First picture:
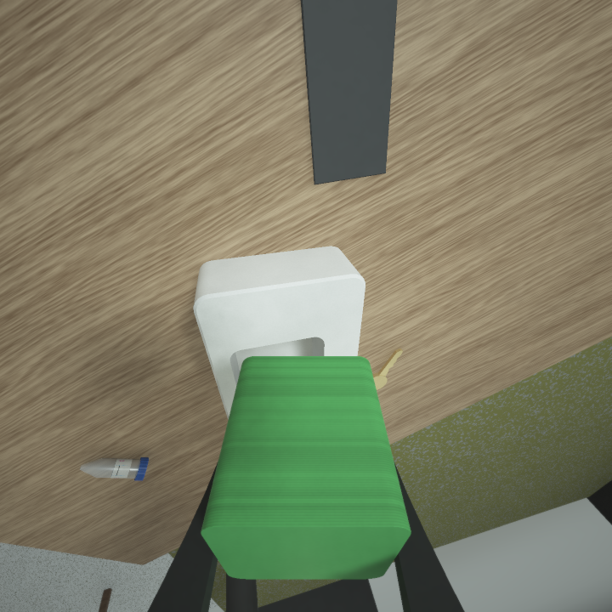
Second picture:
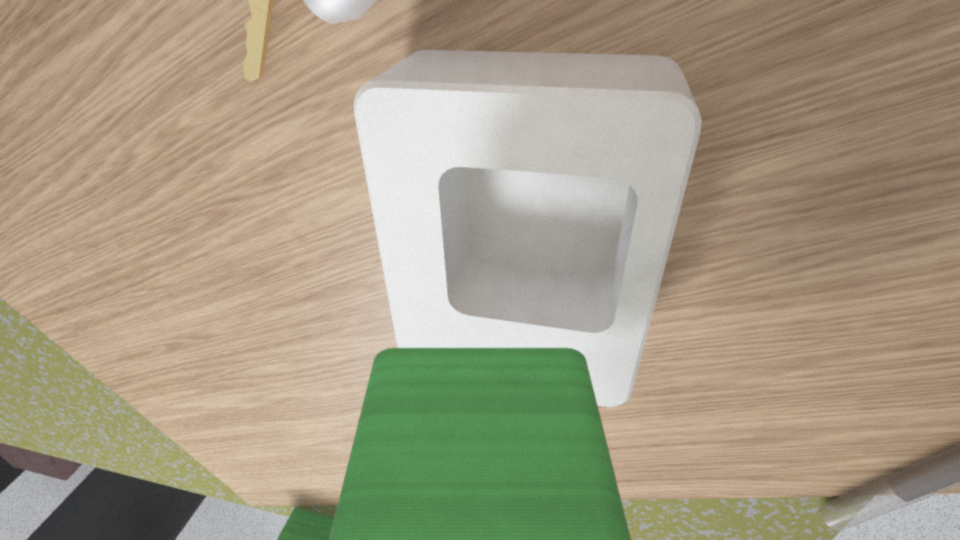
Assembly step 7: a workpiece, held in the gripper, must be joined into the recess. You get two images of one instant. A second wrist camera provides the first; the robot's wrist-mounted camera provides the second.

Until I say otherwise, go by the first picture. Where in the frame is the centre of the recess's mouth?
(281, 376)
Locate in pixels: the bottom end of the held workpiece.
(305, 396)
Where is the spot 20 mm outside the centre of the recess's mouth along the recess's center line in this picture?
(287, 403)
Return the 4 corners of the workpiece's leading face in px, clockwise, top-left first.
(239, 355), (372, 355), (357, 428), (254, 428)
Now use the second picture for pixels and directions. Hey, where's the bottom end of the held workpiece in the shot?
(479, 415)
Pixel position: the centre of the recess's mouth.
(530, 257)
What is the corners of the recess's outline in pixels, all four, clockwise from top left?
(436, 164), (642, 180), (611, 335), (448, 312)
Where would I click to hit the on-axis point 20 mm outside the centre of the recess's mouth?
(519, 299)
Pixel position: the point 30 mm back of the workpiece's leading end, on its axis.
(479, 529)
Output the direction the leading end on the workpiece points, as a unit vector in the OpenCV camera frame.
[0.00, -0.59, 0.81]
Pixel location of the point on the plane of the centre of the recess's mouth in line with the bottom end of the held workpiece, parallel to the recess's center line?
(506, 321)
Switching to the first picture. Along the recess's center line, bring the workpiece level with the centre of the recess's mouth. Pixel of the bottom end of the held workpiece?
(290, 340)
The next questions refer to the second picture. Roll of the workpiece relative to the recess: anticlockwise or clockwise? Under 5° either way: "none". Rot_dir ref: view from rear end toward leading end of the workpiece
none
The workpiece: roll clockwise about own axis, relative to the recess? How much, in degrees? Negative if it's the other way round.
1
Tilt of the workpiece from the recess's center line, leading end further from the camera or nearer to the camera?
Further
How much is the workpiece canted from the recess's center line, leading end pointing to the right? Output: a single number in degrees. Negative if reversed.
-13
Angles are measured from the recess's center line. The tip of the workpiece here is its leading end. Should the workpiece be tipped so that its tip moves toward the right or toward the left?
Its tip should move toward the right.
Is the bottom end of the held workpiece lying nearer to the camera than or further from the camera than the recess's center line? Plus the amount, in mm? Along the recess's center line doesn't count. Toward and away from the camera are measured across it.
Further, 28 mm
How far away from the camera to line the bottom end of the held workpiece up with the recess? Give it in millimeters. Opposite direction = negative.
-28
